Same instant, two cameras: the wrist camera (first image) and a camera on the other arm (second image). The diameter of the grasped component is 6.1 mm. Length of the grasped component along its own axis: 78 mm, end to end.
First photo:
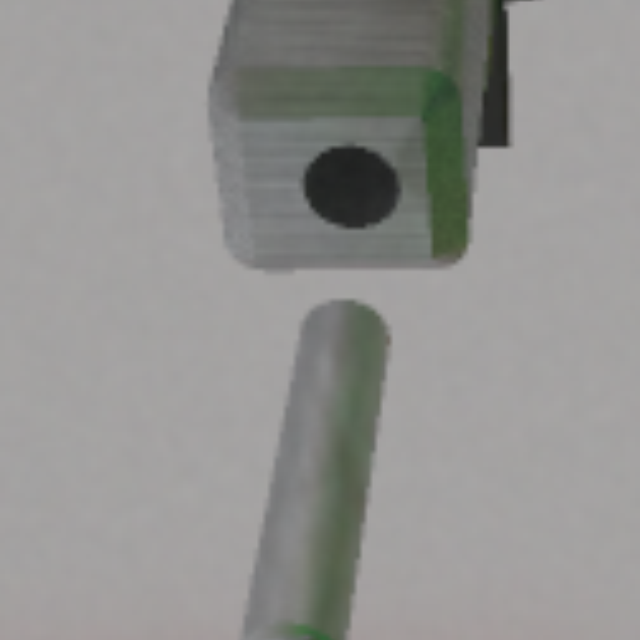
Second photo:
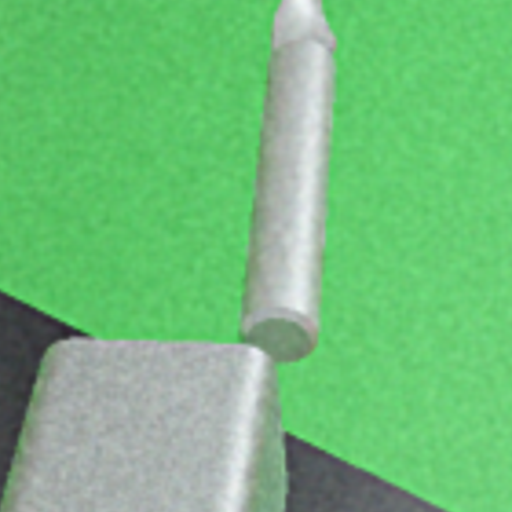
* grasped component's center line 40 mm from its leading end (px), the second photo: (304, 32)
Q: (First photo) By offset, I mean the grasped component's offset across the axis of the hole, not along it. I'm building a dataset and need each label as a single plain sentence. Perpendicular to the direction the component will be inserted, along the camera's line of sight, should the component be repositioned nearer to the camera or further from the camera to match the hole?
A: It should be repositioned nearer to the camera.
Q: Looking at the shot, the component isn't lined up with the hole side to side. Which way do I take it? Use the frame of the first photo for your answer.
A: Left
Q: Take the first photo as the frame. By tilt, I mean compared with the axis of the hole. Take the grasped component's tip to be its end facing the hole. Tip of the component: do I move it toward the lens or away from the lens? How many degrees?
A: Toward the lens, 3°
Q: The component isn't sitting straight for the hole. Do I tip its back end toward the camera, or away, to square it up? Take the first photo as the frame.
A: Away
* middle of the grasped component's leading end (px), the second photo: (278, 341)
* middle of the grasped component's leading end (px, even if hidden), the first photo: (346, 332)
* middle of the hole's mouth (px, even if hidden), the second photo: (171, 411)
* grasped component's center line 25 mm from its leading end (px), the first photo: (307, 560)
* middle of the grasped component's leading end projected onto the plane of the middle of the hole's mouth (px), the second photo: (267, 412)
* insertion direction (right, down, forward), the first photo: [0.02, -0.64, 0.77]
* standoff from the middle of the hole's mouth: 7.2 mm
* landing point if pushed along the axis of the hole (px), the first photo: (355, 272)
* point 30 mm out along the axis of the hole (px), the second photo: (226, 150)
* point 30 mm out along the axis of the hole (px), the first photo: (306, 462)
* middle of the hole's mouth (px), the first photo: (351, 187)
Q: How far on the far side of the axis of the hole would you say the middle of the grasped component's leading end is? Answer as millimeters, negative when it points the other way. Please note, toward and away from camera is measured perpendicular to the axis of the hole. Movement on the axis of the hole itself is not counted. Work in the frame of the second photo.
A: -1.6
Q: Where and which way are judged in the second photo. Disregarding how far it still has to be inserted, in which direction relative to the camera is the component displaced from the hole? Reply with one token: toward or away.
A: toward
